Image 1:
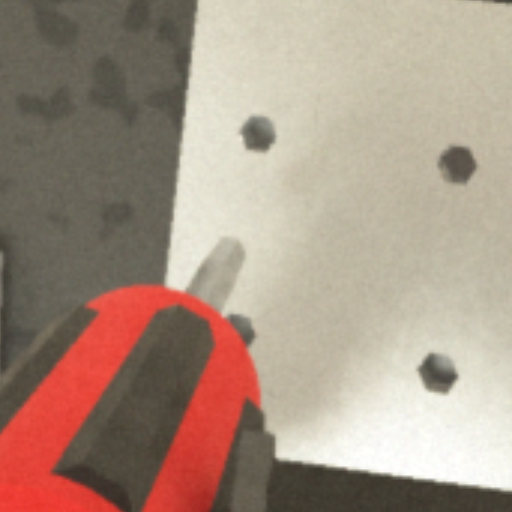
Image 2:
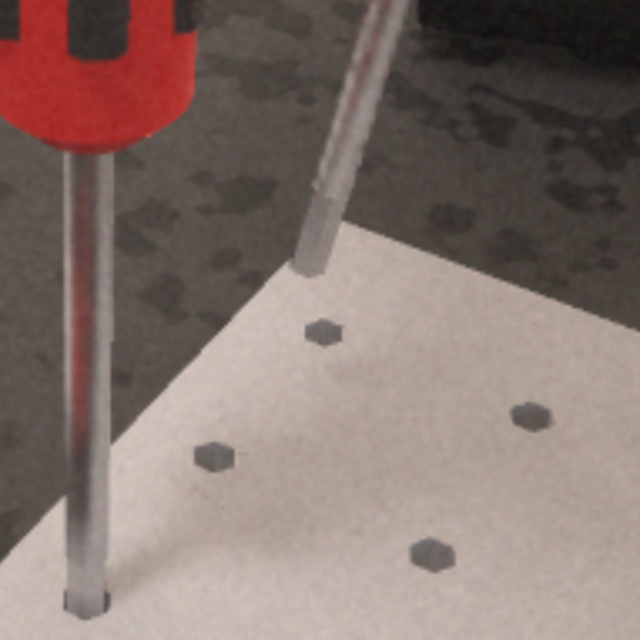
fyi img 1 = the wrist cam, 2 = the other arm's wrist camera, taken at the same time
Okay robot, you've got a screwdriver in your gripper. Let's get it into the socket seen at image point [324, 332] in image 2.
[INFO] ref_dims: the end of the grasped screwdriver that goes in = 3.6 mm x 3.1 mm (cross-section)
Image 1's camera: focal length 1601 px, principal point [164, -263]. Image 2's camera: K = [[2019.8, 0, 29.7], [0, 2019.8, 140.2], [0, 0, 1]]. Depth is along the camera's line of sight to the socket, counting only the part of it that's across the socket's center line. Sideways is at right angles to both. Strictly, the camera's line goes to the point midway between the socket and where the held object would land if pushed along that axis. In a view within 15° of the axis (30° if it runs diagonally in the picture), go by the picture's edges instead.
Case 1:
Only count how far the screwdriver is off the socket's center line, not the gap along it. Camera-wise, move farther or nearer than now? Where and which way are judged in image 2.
Farther
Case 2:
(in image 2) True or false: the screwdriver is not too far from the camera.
True
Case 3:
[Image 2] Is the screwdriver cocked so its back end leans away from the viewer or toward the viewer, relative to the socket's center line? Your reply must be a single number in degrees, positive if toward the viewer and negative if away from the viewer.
4.5
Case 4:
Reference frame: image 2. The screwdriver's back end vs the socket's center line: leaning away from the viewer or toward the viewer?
toward
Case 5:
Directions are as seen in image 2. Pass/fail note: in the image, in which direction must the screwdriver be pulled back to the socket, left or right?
Right
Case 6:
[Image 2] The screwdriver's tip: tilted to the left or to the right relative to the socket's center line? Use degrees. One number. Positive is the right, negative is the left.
-9.4
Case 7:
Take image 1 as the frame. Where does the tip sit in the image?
[229, 252]
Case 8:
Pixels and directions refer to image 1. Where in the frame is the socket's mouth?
[258, 133]
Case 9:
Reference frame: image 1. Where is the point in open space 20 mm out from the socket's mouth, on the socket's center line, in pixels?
[206, 148]
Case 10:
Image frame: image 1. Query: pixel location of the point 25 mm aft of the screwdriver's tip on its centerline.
[201, 304]
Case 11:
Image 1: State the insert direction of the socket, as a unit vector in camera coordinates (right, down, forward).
[0.31, 0.16, 0.94]
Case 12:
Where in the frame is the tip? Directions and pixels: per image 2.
[306, 266]
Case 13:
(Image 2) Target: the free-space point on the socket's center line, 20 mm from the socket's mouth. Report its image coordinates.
[339, 166]
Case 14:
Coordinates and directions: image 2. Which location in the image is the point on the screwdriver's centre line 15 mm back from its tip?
[345, 141]
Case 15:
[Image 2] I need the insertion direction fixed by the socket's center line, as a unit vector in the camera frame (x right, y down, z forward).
[0.01, 0.82, 0.57]
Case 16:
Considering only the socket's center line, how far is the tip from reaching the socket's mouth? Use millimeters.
15.8 mm
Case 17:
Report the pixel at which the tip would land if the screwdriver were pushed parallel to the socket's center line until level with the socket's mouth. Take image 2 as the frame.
[295, 398]
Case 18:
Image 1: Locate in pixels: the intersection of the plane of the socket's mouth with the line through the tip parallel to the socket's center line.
[268, 232]
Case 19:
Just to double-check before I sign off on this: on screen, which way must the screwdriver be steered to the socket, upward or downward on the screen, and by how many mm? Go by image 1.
Upward, 10.0 mm
